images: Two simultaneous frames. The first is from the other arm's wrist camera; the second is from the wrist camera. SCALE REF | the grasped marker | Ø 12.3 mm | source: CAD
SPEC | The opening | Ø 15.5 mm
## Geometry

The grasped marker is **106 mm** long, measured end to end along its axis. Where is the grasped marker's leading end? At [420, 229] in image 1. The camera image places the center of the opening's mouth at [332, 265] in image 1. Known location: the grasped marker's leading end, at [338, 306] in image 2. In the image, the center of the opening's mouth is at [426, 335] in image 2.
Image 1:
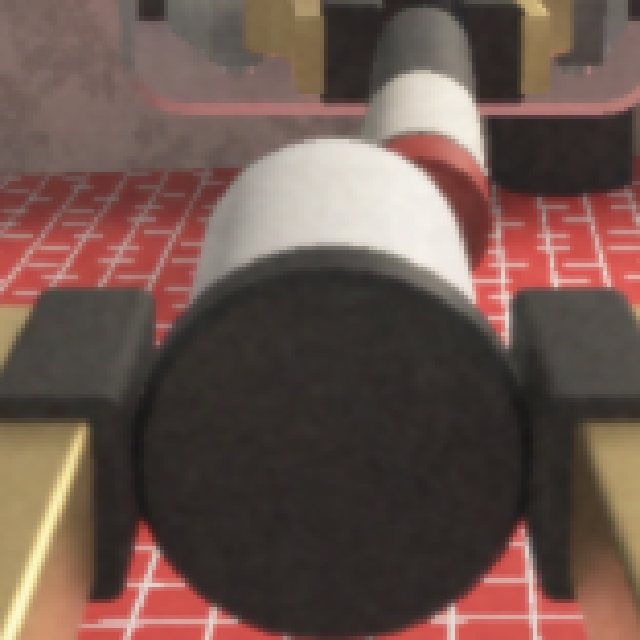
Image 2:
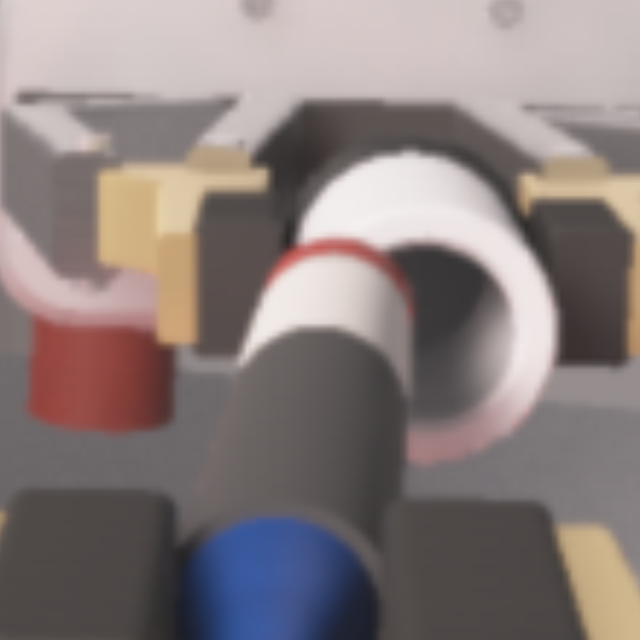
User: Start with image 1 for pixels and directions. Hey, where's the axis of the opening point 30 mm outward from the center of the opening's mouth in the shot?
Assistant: [332, 177]
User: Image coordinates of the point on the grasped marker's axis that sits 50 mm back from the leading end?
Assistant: [421, 108]
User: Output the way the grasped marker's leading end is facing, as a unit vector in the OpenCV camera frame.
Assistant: [-0.05, 0.22, -0.97]
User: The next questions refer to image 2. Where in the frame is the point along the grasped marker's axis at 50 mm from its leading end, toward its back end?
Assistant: [310, 448]
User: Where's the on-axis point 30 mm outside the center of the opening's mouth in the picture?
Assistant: [447, 414]
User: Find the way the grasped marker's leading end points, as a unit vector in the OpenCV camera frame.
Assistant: [0.05, -0.20, 0.98]
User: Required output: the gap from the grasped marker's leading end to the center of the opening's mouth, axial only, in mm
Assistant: 1.7 mm
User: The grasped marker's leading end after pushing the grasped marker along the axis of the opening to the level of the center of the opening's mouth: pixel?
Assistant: [338, 302]
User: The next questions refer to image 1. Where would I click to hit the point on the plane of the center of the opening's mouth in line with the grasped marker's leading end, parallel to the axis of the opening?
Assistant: [421, 235]
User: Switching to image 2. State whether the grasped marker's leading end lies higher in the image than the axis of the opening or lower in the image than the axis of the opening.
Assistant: Higher
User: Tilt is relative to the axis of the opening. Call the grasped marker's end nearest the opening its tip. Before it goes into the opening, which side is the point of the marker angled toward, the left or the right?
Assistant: It's angled toward the right.
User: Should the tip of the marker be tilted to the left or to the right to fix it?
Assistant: The tip should be tilted to the left.
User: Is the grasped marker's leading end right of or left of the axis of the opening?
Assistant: Left
